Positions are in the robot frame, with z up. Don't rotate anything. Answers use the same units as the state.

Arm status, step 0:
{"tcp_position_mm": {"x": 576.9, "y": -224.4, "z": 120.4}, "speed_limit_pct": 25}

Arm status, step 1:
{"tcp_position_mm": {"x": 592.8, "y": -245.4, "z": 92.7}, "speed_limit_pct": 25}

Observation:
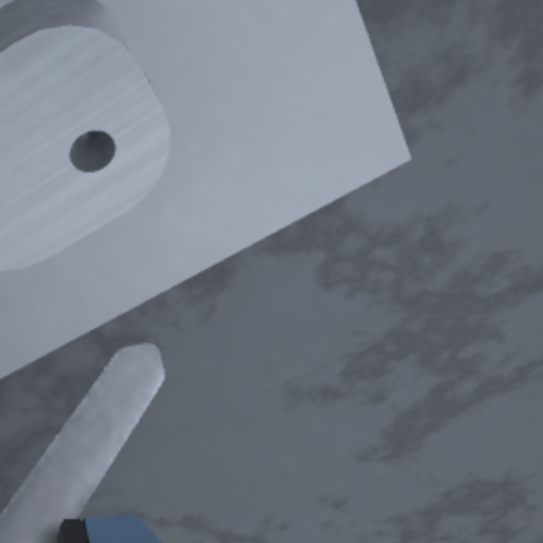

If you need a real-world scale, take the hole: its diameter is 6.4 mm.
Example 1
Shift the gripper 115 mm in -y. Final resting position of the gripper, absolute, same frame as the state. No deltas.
{"x": 592.8, "y": -360.4, "z": 92.7}
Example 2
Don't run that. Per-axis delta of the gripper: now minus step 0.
{"x": 15.9, "y": -21.0, "z": -27.7}
